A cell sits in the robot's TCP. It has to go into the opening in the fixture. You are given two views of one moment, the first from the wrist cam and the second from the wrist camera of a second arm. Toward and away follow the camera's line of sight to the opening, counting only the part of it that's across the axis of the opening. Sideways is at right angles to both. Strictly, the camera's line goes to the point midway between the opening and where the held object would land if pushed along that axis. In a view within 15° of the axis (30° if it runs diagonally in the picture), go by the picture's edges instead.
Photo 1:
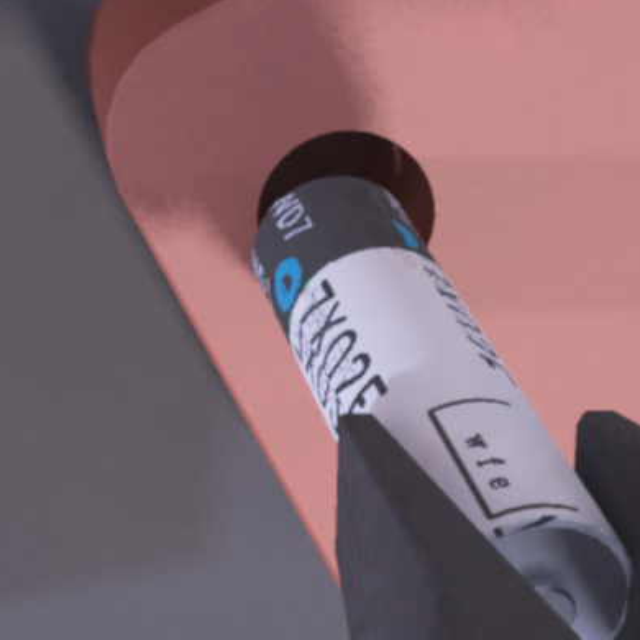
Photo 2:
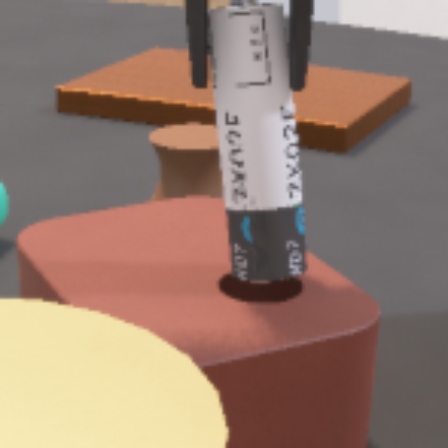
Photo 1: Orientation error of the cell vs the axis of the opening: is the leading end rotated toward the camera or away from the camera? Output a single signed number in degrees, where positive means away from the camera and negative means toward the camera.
-12.7
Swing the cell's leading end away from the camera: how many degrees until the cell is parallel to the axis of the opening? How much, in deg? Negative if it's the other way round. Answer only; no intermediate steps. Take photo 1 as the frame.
+12.7
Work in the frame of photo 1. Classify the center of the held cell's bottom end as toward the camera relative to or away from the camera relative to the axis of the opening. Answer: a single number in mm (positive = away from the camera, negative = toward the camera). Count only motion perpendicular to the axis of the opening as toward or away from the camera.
+1
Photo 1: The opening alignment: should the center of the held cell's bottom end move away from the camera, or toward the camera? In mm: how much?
Toward, 1 mm
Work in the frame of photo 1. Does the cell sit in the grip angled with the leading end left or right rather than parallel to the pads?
Left
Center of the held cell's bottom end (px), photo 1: (329, 244)
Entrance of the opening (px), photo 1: (345, 215)
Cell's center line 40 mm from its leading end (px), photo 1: (482, 515)
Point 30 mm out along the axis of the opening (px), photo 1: (418, 334)
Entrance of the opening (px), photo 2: (260, 285)
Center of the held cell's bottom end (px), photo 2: (269, 273)
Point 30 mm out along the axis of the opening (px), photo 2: (264, 131)
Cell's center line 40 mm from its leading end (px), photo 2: (249, 60)
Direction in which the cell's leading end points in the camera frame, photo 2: [0.12, 0.95, 0.30]
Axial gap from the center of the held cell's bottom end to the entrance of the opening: 2 mm
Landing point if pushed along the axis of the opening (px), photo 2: (269, 280)
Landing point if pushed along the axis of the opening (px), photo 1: (326, 239)
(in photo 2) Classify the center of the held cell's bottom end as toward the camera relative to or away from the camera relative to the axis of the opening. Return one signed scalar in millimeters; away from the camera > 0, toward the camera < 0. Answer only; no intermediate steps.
+2
